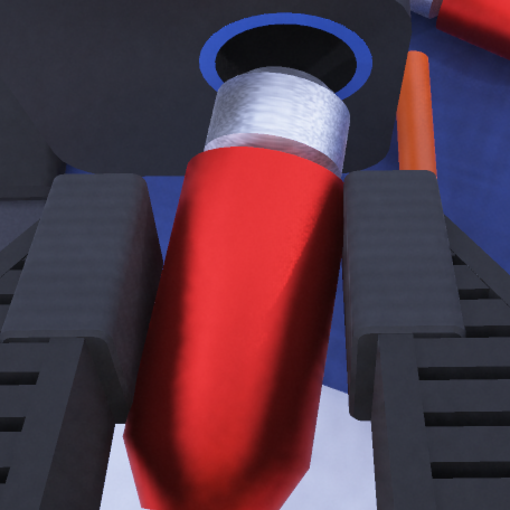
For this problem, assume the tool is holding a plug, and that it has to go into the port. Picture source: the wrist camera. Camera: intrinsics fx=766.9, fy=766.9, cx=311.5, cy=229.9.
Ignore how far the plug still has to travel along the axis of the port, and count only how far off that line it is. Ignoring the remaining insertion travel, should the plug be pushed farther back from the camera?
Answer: No.
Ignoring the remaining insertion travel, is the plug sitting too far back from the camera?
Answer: Yes.
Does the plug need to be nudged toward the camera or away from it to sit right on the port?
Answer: Toward it
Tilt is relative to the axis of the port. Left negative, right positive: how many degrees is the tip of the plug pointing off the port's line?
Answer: 10°
